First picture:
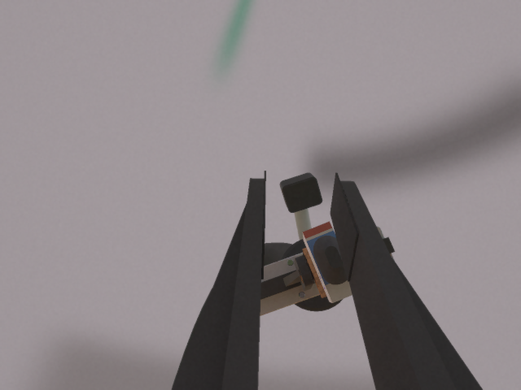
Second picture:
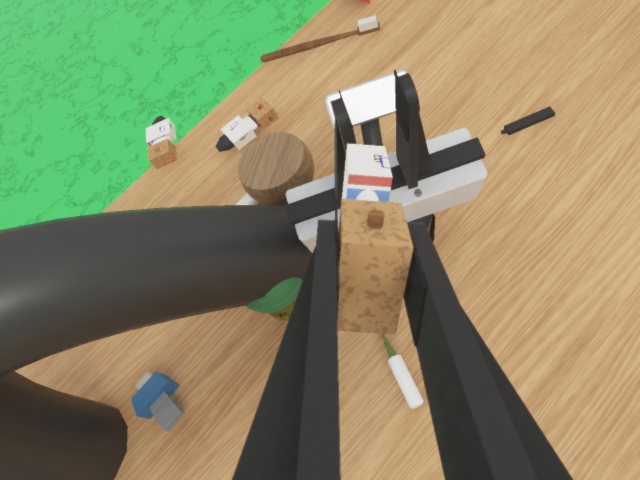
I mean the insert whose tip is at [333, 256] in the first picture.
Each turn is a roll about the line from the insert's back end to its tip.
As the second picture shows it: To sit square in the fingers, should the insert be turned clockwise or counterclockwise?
Counterclockwise
